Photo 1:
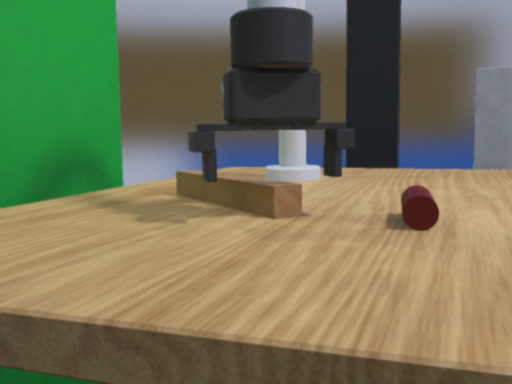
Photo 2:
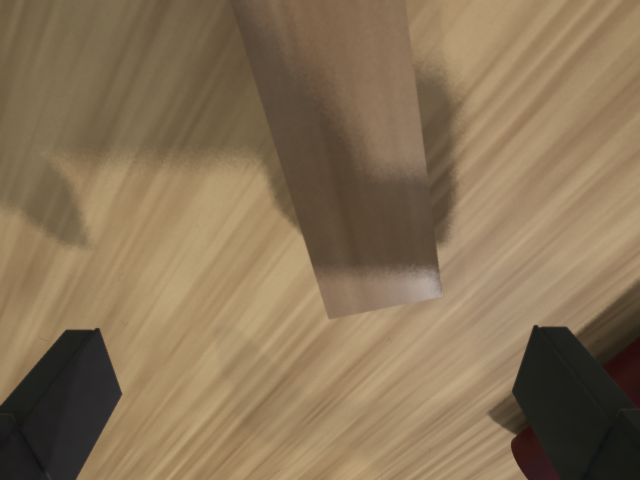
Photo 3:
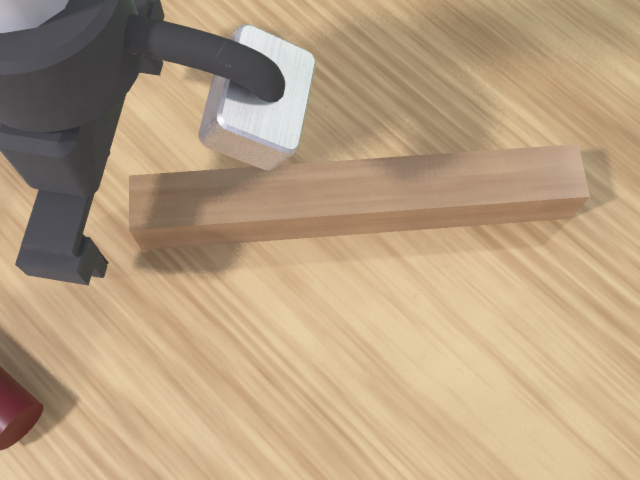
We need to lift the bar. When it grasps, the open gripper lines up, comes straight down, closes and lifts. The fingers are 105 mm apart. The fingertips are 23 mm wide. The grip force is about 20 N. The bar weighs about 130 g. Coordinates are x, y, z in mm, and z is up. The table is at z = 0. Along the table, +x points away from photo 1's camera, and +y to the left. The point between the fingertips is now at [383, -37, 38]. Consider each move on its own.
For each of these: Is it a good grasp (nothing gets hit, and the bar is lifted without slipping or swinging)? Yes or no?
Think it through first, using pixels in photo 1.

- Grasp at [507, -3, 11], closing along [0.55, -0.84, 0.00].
Open fingertips: [196, 197] and [277, 190]
Their height above the table: 11 mm
Way in: clear.
The fingers overlap it by 20 mm from their tips.
Width at the pads: 29 mm
Once gripped, the pads press on it head-on.
Weight: about 130 g
Center of mass: [229, 190], 1 mm horizontally from the middle of where it's gripped
The pads can hold that.
Answer: Yes

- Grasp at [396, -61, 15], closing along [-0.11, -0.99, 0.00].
Open fingertips: [242, 202] and [358, 202]
Their height above the table: 15 mm
Way in: clear.
The fingers overlap it by 16 mm from their tips.
They only catch its edge, so the first finger pushes it aside.
Answer: No

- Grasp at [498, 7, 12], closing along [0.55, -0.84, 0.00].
Open fingertips: [186, 196] and [269, 189]
Their height above the table: 12 mm
Way in: clear.
The fingers overlap it by 18 mm from their tips.
Width at the pads: 30 mm
Once gripped, the pads press on it head-on.
Weight: about 130 g
Center of mass: [229, 190], 1 mm horizontally from the middle of where it's gripped
The pads can hold that.
Answer: Yes
